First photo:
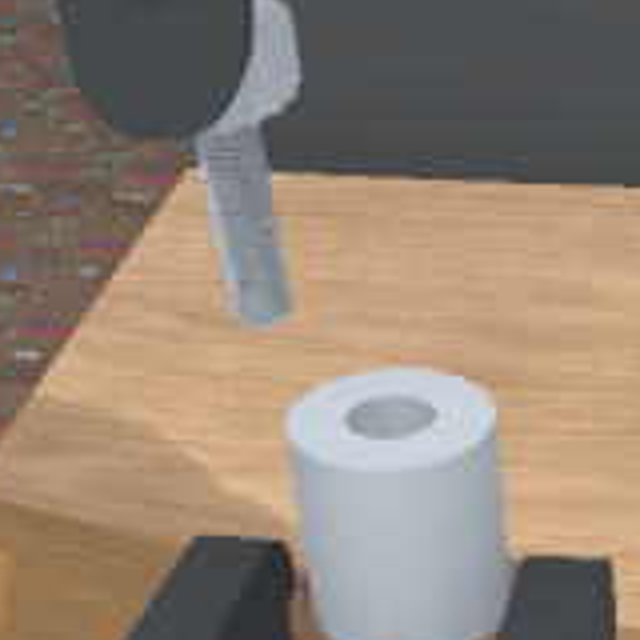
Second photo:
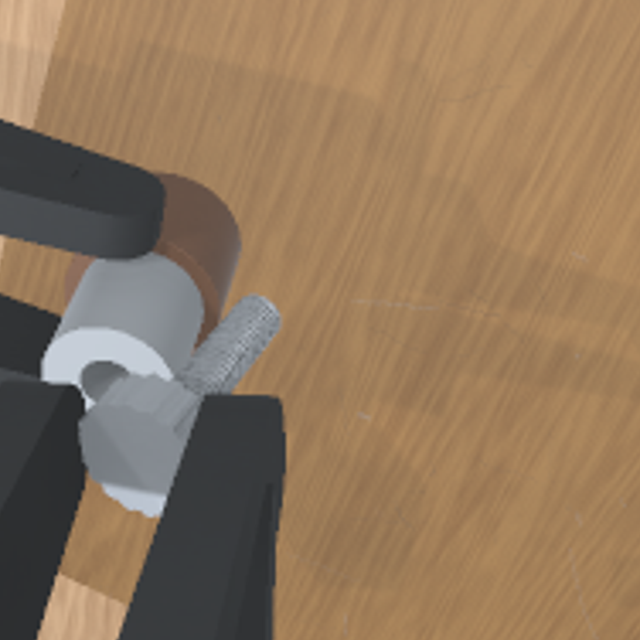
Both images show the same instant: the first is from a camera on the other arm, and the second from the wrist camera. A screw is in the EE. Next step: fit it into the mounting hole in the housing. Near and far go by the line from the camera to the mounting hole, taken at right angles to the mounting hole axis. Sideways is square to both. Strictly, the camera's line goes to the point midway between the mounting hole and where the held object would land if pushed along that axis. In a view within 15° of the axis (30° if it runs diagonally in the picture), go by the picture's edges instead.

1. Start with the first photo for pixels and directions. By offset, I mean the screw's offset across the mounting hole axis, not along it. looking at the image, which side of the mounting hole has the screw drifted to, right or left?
left
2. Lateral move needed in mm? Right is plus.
7 mm
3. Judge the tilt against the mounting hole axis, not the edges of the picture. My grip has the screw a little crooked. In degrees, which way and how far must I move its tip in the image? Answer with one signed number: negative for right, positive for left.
4°
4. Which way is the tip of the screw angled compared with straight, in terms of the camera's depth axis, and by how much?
Away from the camera, 15°
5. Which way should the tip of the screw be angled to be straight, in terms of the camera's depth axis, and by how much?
Toward the camera, 15°
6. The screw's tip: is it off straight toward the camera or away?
Away, by 15°.
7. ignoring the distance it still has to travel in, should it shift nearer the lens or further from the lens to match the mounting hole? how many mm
nearer the lens, 14 mm
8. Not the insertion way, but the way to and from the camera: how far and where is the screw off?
14 mm too far from the camera
